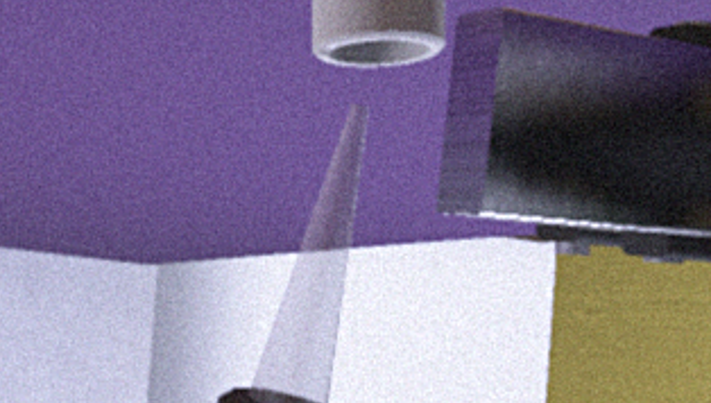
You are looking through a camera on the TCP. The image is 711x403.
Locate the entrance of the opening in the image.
[378, 52]

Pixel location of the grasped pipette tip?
[360, 106]

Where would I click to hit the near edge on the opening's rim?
[378, 40]

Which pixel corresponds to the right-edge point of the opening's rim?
[430, 50]

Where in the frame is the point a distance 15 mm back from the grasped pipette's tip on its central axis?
[319, 273]

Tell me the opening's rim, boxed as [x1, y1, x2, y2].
[327, 39, 429, 64]

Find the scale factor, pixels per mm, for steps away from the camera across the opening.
2.8

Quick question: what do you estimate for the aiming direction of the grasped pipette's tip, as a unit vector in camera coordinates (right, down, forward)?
[0.22, -0.97, -0.14]

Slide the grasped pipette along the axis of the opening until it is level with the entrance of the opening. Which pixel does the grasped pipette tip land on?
[360, 59]

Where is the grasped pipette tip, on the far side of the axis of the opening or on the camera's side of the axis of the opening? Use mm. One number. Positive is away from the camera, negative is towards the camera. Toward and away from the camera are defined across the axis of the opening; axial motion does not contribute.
2.0

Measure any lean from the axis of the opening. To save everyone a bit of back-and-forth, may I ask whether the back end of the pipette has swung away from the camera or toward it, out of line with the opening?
Away

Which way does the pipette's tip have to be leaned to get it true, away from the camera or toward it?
Away

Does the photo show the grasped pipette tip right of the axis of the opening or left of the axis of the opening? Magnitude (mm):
1.5 mm left

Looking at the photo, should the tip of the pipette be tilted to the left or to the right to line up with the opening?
To the left.

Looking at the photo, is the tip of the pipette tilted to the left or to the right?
To the right.
